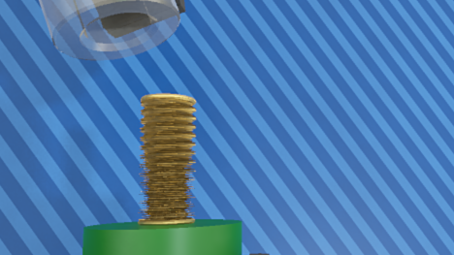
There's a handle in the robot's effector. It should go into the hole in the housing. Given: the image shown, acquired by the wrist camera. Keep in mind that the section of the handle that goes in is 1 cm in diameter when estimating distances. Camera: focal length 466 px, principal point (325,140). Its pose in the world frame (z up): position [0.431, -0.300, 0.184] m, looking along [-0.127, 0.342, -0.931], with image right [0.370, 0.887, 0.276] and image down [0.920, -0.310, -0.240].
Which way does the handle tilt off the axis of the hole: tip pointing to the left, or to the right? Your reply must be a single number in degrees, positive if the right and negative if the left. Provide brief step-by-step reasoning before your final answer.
Tip at (169,98)
20 mm back along its center line: (167,209)
If it were straight, that would be at (205,200)
The difference has a component of 39.4 px to the left
At about 5.91 px/mm, that's 39.4 / 5.91 = 6.7 mm
Its rear end leans asin(6.7 / 20) = 20° that way, so its tip points to the right
Answer: 20

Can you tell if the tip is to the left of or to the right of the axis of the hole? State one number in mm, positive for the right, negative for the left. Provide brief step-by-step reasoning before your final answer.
Tip at (169,98), hole at (120,32)
Gap along the axis ≈ 12.8 mm
Pushed straight in, it lands at (146,36)
Its miss has a component of 23.2 px to the right
Scale that way ≈ 5.8 px/mm
Offset = 23.2 / 5.8 = 4.0 mm
Answer: 4.0

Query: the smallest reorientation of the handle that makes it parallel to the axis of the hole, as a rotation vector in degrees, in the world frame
[0, -8, 19]

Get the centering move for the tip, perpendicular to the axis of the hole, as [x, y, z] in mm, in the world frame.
[0.0, -4.2, 3.6]

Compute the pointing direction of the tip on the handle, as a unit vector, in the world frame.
[-0.94, 0.33, 0.13]

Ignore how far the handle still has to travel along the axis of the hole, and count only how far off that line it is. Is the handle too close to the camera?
No.

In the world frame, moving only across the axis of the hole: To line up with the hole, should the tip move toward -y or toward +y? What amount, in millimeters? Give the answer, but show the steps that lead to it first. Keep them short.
Move to the right ≈ -4.0 mm, along [0.00, 1.00, 0.05]
Move away from the viewer ≈ -3.8 mm, along [0.00, 0.05, -1.00]
y: -4.0 × 1.0 + -3.8 × 0.05 = -4.2 mm
Answer: -y, 4.2 mm

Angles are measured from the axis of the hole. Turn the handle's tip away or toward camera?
away
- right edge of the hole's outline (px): (153,25)
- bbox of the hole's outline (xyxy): [86, 15, 153, 48]
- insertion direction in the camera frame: [-0.37, -0.92, 0.13]
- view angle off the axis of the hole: 63 deg
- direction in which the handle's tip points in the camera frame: [-0.02, -0.99, 0.11]
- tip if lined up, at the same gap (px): (144,98)
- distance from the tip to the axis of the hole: 5.5 mm
